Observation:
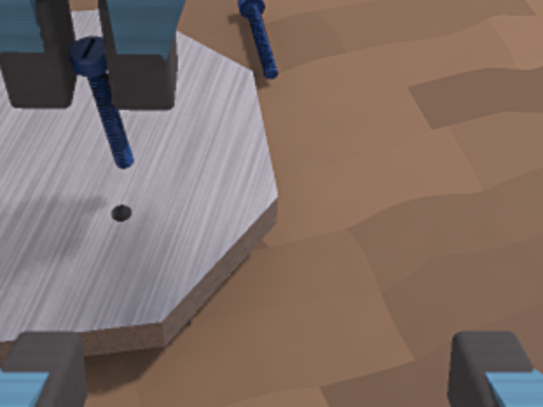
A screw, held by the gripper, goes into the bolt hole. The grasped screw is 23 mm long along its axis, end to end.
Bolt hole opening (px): (121,213)
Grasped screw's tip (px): (125,162)
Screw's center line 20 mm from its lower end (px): (94,66)
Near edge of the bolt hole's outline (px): (122,221)
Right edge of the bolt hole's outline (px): (131,211)
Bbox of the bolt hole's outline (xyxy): [110, 204, 132, 221]
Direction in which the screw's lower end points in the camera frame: [0.08, 0.61, 0.79]
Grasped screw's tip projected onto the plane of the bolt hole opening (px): (129,192)
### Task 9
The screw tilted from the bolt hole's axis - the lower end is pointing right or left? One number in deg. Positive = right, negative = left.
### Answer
+6
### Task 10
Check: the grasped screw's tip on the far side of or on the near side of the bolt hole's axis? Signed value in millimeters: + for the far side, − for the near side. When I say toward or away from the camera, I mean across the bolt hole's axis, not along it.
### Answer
+4
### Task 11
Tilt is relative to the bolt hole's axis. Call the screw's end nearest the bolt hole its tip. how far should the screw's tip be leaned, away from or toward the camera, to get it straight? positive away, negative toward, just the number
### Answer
+2°
